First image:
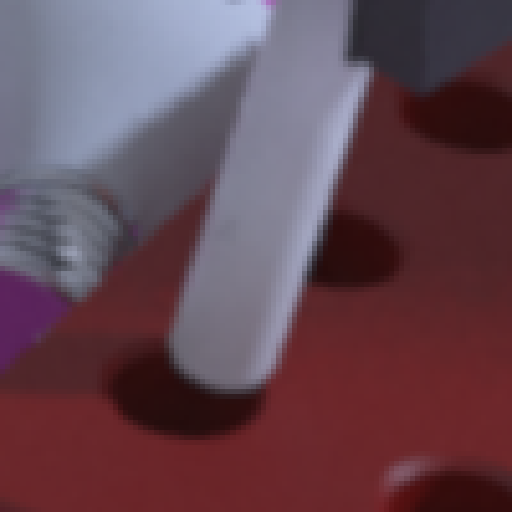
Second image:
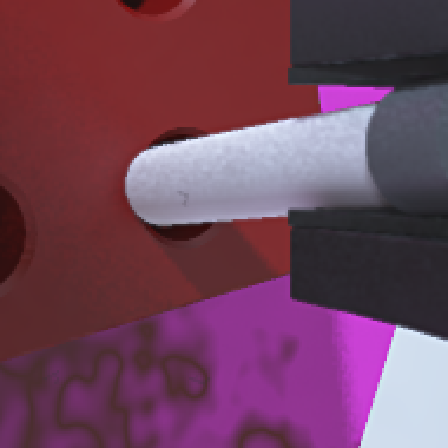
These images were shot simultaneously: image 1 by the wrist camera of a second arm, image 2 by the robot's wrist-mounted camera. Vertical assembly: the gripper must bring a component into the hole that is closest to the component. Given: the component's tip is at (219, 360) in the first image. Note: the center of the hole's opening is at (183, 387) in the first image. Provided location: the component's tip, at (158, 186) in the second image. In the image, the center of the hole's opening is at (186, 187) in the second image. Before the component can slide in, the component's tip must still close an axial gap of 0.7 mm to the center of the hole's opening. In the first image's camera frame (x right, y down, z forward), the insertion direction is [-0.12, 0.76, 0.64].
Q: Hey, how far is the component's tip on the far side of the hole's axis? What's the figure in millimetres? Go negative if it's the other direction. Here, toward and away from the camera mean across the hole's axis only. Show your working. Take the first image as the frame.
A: The first image: tip at (219, 360), hole at (183, 387)
The second image: tip at (158, 186), hole at (186, 187)
Let g be the gap along the axis, d the offset away from the first image's camera, and s the offset to the right in the first image
s ≈ 2.6 mm
In the first image it looks 2.5 mm out along the axis: 0.8 g + 0.6 d = 2.5
In the second image it looks -3.1 mm out along the axis: 0.55 g - 0.65 d - 0.52 s = -3.1
Solving: g = 0.7 mm, d = 3.3 mm
Final answer: 3.3
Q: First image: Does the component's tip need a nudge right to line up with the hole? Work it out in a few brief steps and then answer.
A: Tip at (219, 360), hole at (183, 387)
Gap along the axis ≈ 0.7 mm
Pushed straight in, it lands at (218, 367)
Its miss has a component of 32.6 px right
Scale that way ≈ 12.48 px/mm
Offset = 32.6 / 12.48 = 2.6 mm
Final answer: no
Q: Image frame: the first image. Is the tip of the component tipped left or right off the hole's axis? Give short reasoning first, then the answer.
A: Tip at (219, 360)
30 mm back along its center line: (318, 46)
If it were straight, that would be at (261, 45)
The difference has a component of 56.7 px right
At about 13.13 px/mm, that's 56.7 / 13.13 = 4.3 mm
Its rear end leans asin(4.3 / 30) = 8° that way, so its tip points left
Final answer: left
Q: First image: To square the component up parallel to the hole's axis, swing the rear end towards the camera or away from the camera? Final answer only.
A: towards
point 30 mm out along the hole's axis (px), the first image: (222, 72)
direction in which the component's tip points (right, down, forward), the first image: [-0.27, 0.77, 0.58]
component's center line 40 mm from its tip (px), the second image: (368, 156)
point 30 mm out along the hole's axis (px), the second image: (367, 196)
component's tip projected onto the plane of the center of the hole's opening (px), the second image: (154, 186)
